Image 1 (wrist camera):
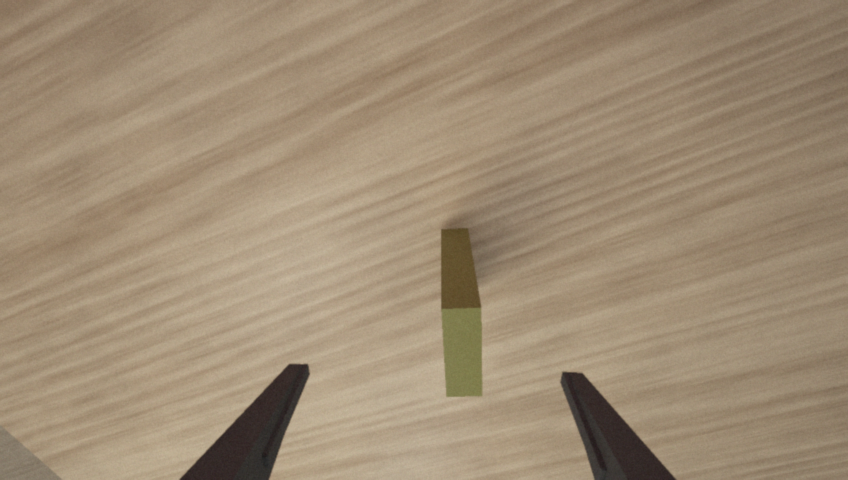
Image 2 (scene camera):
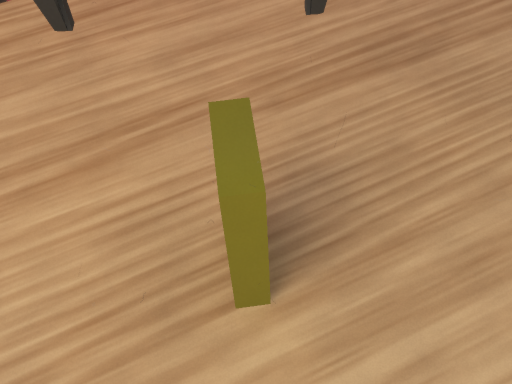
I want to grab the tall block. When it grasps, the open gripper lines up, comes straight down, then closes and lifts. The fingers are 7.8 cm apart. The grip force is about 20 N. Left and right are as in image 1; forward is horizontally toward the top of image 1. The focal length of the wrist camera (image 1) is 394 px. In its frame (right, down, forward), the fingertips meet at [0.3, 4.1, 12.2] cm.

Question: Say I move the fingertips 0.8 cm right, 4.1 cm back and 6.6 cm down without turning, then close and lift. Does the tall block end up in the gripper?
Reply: Yes
